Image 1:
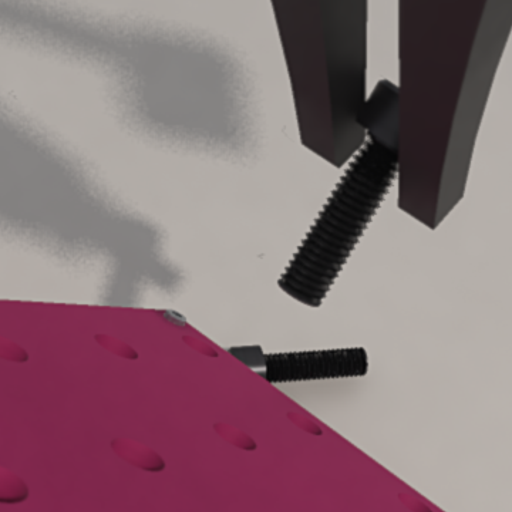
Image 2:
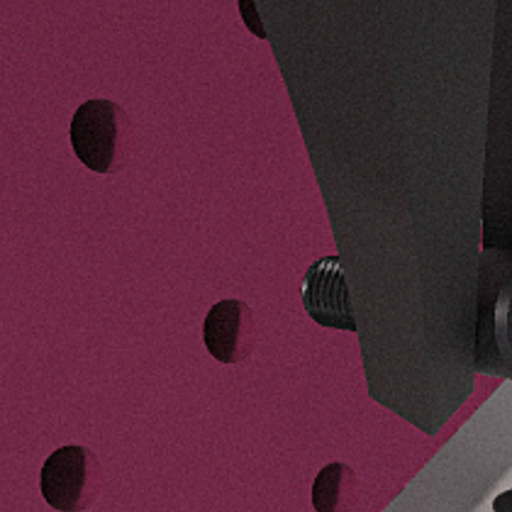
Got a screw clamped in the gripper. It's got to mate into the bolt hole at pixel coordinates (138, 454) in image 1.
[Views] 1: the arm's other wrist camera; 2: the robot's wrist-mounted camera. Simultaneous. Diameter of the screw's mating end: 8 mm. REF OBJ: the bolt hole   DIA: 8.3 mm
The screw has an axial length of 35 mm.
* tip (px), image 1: (298, 294)
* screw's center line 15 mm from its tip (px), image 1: (346, 213)
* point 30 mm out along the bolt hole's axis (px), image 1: (239, 279)
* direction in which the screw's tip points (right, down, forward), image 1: [-0.54, 0.82, 0.20]
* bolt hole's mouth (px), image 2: (103, 136)
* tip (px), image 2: (329, 291)
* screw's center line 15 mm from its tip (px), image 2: (414, 302)
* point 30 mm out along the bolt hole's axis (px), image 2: (255, 142)
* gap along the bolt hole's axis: 29.1 mm
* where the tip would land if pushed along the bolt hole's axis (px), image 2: (183, 270)
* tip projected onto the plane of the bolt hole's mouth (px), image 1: (208, 445)
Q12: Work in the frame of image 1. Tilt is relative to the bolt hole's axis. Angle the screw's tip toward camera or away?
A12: toward
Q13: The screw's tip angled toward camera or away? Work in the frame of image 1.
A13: away
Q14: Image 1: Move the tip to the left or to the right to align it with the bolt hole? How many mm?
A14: 8.4 mm left
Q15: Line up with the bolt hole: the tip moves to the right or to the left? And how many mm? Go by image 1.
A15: 8.4 mm left
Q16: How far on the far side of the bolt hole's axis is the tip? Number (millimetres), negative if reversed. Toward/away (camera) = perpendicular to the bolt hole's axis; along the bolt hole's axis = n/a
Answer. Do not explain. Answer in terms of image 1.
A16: 16.2
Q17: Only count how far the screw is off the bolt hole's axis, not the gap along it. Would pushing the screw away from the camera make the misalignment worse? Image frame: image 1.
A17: Yes
